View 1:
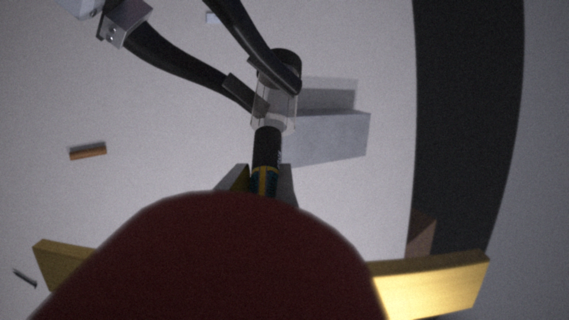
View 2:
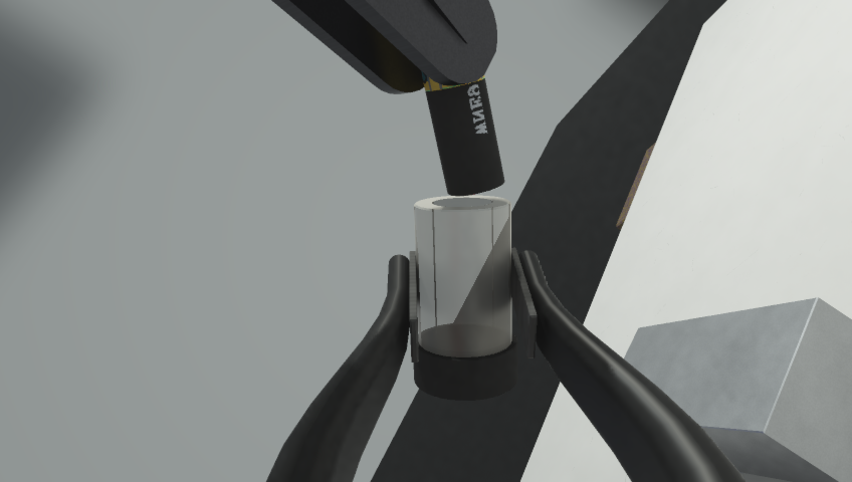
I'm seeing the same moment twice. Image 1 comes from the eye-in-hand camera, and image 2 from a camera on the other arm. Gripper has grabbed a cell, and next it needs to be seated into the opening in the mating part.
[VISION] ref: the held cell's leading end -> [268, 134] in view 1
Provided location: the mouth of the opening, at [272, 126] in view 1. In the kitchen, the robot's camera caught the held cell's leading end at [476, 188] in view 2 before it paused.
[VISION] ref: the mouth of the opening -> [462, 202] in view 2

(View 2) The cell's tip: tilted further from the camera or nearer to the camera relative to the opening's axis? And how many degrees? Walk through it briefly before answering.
If it were straight, the cell would be seen about 82° from end-on
It's seen about 78° from end-on
Its tail end leans 82 - 78 = 4° nearer to the camera, so its tip points further from the camera
Answer: 4 deg further

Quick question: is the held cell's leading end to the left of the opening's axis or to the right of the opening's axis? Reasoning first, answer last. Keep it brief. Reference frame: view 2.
Tip at [476, 188], opening at [462, 202]
Gap along the axis ≈ 3.3 mm
Pushed straight in, it lands at [476, 201]
Its miss has a component of 14.1 px to the right
Scale that way ≈ 4.08 px/mm
Offset = 14.1 / 4.08 = 3.5 mm
Answer: Right

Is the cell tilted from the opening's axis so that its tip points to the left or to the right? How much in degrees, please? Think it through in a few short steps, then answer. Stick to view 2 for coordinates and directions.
Tip at [476, 188]
20 mm back along its center line: [459, 107]
If it were straight, that would be at [475, 105]
The difference has a component of 15.5 px to the left
At about 4.22 px/mm, that's 15.5 / 4.22 = 3.7 mm
Its tail end leans asin(3.7 / 20) = 11° that way, so its tip points to the right
Answer: 11 deg right
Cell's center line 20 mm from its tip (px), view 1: [266, 165]
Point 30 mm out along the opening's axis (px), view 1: [266, 179]
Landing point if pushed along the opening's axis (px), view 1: [268, 129]
